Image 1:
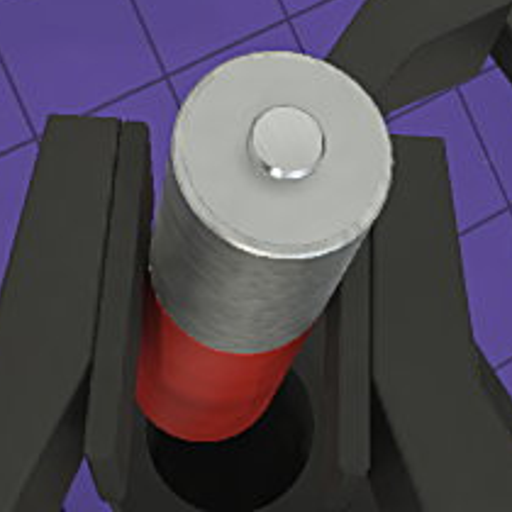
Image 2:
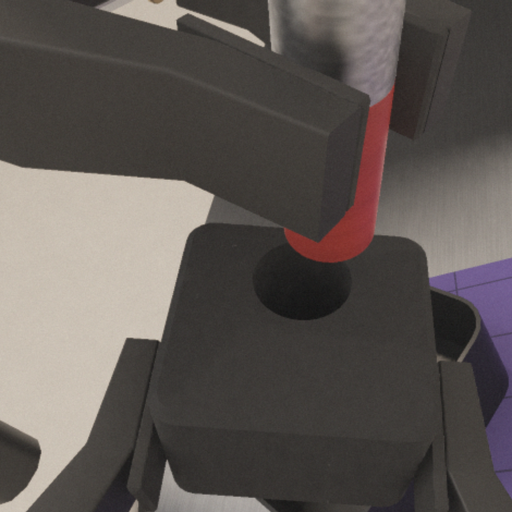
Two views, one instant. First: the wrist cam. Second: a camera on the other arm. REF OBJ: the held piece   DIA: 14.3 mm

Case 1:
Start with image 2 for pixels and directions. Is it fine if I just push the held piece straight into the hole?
No. Swing the held piece's tail end 3 degrees right and 5 degrees away from the camera, pivoting on its leading end. Shift the held piece 3.6 mm left and 1.3 mm towards the camera. Then push it straight in.
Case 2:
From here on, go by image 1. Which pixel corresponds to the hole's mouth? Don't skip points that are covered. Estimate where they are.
(230, 424)
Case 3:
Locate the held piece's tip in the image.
(202, 363)
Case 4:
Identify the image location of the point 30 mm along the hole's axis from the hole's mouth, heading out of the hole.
(235, 335)
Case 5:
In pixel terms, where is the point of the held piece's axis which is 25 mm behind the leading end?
(235, 277)
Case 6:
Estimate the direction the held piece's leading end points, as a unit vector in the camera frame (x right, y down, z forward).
[-0.14, 0.55, 0.83]
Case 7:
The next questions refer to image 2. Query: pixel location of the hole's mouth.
(302, 278)
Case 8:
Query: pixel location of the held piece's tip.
(329, 226)
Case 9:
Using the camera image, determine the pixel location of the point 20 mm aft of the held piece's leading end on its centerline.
(332, 131)
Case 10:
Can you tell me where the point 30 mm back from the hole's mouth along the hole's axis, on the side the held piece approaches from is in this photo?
(312, 140)
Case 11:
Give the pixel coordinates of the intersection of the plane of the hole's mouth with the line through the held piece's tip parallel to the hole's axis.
(323, 275)
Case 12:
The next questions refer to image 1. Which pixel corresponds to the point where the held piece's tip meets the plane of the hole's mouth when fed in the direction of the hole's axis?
(203, 397)
